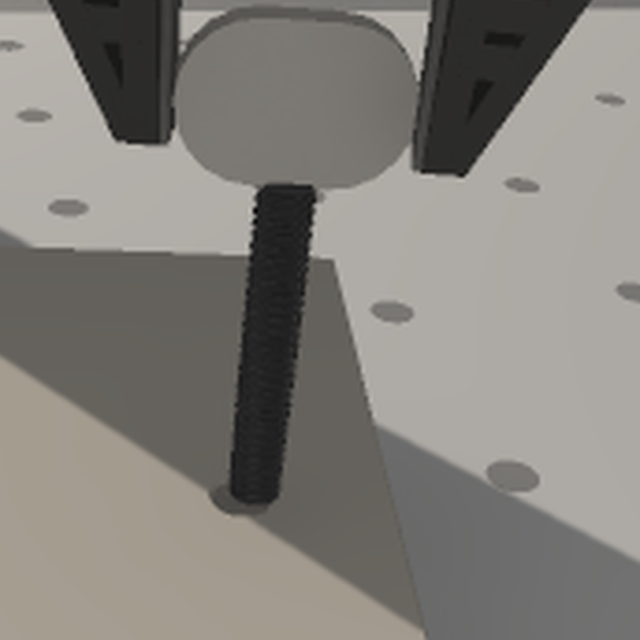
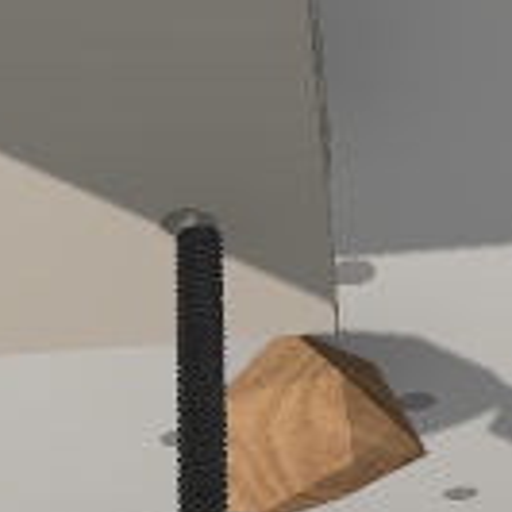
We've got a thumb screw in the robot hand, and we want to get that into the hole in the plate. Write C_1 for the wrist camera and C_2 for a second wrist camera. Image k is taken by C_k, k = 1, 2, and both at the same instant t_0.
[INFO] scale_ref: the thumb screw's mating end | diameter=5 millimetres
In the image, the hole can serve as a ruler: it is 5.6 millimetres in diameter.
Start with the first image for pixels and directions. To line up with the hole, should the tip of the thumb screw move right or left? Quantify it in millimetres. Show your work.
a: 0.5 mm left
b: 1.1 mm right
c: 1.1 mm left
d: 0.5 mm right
Tip at [254, 490], hole at [241, 496]
Gap along the axis ≈ 1.1 mm
Pushed straight in, it lands at [253, 499]
Its miss has a component of 11.8 px right
Scale that way ≈ 10.68 px/mm
Offset = 11.8 / 10.68 = 1.1 mm
Answer: c
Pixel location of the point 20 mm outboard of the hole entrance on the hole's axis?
[256, 309]
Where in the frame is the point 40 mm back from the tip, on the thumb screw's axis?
[299, 68]
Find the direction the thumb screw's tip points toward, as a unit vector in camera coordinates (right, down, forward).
[-0.09, 0.78, 0.62]
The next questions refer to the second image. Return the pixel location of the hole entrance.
[188, 225]
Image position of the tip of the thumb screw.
[198, 236]
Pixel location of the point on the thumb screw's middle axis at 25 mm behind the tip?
[202, 457]
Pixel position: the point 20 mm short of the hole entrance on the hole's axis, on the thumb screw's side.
[187, 396]
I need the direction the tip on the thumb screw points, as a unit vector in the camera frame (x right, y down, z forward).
[-0.02, -0.92, 0.39]
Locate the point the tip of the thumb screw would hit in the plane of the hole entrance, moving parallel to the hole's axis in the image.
[198, 227]
